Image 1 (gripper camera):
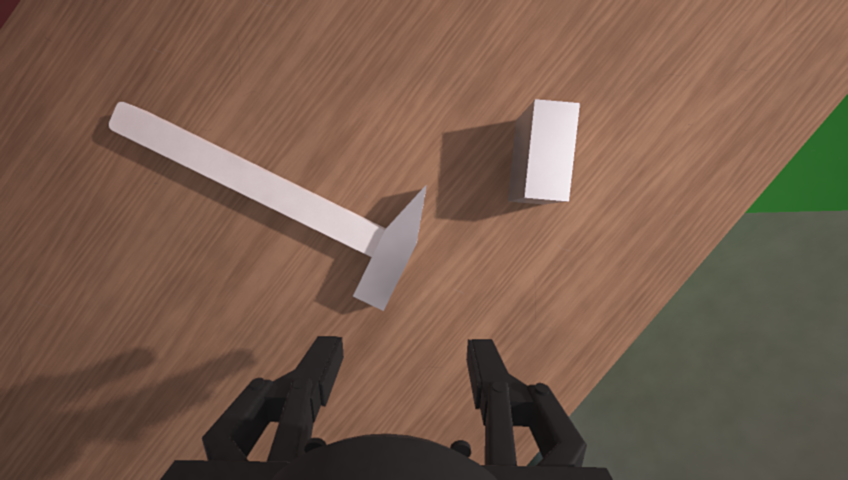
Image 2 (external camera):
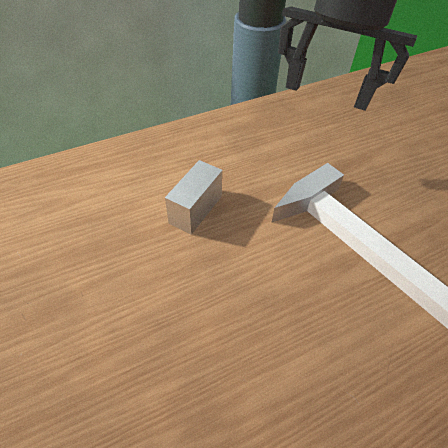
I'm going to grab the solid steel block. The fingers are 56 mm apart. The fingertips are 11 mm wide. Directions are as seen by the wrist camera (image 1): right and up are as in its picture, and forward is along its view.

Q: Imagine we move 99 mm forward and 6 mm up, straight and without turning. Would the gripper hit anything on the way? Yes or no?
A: Yes
